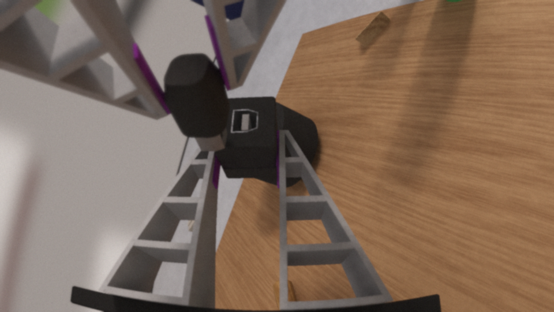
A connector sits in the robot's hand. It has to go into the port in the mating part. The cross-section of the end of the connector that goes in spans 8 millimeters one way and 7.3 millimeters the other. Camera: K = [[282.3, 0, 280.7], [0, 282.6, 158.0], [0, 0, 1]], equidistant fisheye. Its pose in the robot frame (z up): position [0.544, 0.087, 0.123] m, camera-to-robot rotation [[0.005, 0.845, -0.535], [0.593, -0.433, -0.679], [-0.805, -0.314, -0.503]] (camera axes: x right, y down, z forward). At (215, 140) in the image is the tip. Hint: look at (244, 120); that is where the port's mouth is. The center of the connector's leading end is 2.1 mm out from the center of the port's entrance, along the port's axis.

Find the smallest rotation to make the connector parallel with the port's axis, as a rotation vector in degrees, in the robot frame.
[0, 0, 0]
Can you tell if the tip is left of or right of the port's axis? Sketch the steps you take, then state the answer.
Tip at (215, 140), port at (244, 120)
Gap along the axis ≈ 2.1 mm
Pushed straight in, it lands at (216, 144)
Its miss has a component of 34.2 px left
Scale that way ≈ 3.09 px/mm
Offset = 34.2 / 3.09 = 11.1 mm
Answer: Left
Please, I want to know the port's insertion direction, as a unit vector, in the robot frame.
[-0.07, -0.79, -0.61]
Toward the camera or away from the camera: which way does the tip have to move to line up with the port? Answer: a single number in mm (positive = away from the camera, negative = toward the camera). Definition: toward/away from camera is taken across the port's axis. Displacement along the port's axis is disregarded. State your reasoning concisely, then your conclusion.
Tip at (215, 140), port at (244, 120)
Gap along the axis ≈ 2.1 mm
Pushed straight in, it lands at (216, 144)
Its miss has a component of 13.7 px toward the camera
Scale that way ≈ 2.51 px/mm
Offset = 13.7 / 2.51 = 5.5 mm
Answer: +5.5
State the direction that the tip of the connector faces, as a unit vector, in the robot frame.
[-0.07, -0.79, -0.61]
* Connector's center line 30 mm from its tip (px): (187, 71)
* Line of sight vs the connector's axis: 35°
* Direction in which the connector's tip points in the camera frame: [0.03, 0.48, 0.88]
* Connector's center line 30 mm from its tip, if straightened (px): (187, 71)
